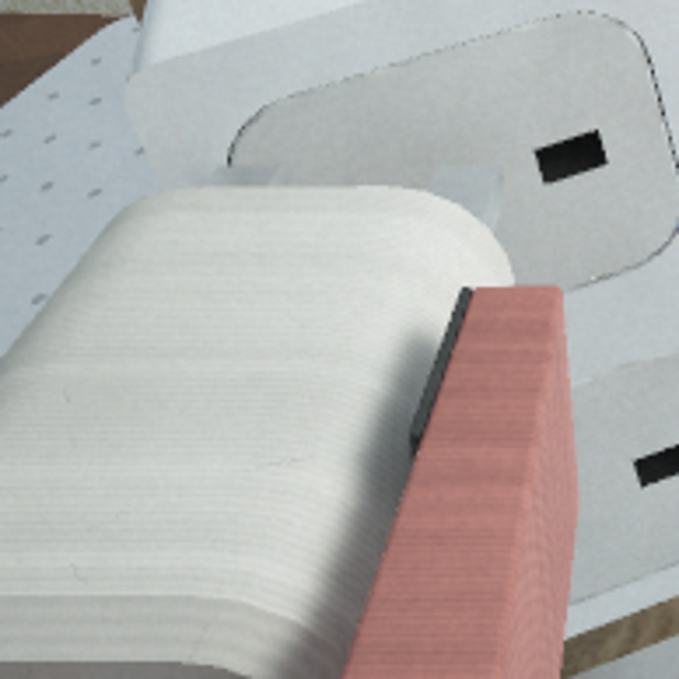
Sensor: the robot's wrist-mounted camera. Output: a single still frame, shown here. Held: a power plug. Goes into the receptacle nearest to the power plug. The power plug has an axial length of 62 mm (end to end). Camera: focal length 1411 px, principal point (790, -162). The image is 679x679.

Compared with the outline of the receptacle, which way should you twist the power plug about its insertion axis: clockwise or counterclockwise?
Twist it counterclockwise.
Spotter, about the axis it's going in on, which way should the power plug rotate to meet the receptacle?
Counterclockwise
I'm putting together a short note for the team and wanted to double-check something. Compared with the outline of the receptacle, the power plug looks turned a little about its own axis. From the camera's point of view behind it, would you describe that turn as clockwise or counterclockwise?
Clockwise
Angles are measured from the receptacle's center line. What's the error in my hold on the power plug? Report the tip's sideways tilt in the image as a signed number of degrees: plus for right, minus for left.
17°
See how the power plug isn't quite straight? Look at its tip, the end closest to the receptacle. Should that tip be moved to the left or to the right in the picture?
Left
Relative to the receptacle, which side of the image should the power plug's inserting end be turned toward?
Left
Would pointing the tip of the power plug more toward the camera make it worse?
No
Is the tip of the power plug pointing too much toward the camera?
No
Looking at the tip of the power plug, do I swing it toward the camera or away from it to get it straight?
Toward
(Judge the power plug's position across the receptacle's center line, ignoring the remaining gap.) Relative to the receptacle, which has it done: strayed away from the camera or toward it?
toward
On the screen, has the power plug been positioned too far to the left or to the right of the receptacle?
It has been positioned too far to the left.
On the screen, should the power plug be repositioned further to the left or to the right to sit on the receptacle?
It should be repositioned further to the right.
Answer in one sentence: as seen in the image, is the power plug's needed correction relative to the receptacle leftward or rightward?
Its needed correction is rightward.
